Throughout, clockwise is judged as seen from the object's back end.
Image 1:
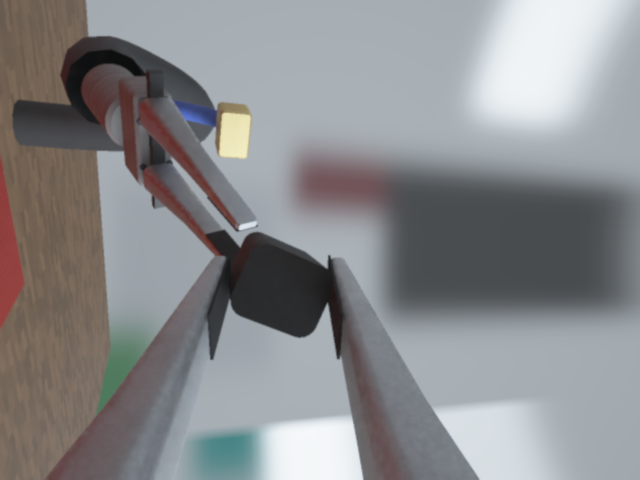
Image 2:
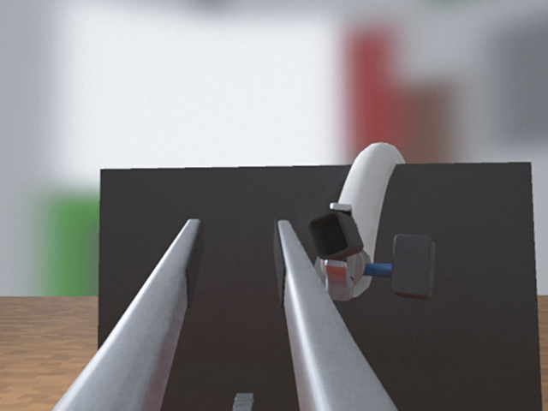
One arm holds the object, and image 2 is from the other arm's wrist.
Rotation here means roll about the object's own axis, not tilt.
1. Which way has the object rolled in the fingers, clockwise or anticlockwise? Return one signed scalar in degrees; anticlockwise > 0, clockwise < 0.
-24
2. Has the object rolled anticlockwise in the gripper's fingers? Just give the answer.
No
